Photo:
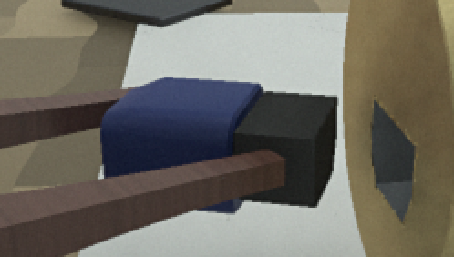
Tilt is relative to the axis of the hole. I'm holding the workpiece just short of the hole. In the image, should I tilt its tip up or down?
Up
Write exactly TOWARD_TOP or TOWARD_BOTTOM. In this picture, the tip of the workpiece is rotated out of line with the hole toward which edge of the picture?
TOWARD_BOTTOM
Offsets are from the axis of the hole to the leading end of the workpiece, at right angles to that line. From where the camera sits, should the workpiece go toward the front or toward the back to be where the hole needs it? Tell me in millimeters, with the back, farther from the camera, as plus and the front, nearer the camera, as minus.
-15 mm
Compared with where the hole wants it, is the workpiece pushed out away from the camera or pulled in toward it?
Pushed out
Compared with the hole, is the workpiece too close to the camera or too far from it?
Too far
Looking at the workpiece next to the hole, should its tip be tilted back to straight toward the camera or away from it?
Its tip should be tilted back away from the camera.
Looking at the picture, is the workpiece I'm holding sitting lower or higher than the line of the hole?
higher
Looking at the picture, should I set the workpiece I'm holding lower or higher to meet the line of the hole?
lower
